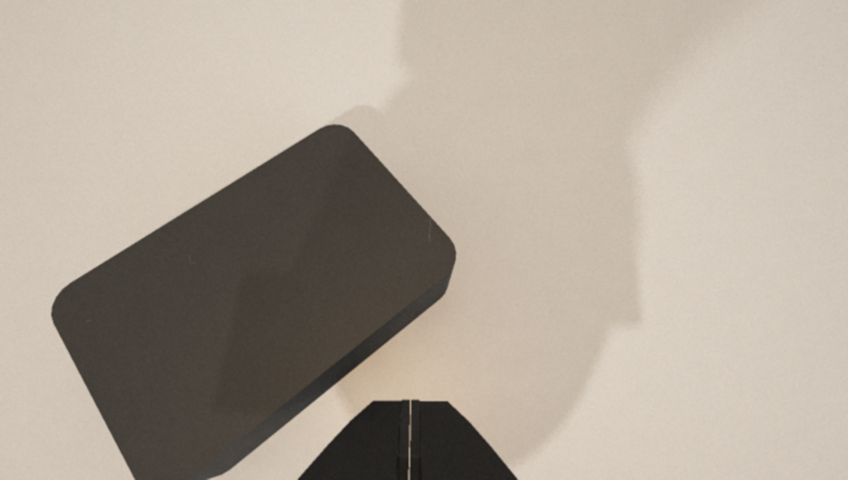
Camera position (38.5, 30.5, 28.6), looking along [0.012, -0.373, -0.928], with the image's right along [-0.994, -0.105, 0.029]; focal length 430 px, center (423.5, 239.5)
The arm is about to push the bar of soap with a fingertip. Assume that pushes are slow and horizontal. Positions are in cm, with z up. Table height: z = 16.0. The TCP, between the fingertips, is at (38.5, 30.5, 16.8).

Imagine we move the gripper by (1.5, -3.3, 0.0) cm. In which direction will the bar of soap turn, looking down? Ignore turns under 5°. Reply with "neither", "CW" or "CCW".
CCW
